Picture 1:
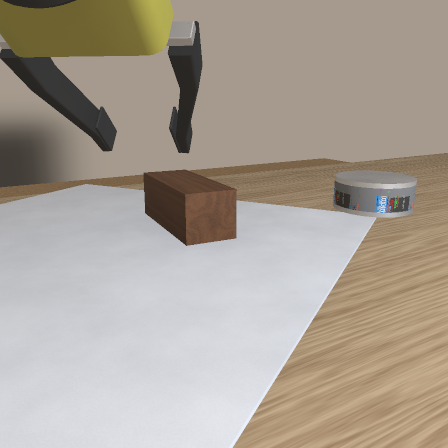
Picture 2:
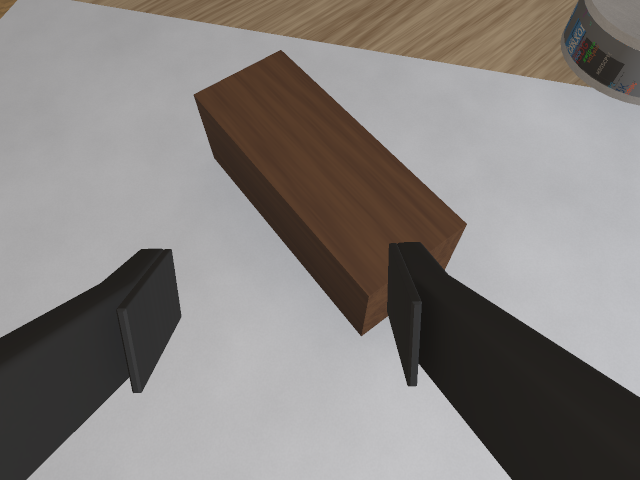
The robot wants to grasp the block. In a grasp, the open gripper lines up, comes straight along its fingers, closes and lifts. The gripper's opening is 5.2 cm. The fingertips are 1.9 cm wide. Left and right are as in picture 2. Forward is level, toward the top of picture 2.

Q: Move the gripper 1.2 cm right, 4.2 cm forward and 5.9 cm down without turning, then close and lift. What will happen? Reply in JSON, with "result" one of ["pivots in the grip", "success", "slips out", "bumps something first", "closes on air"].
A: {"result": "bumps something first"}
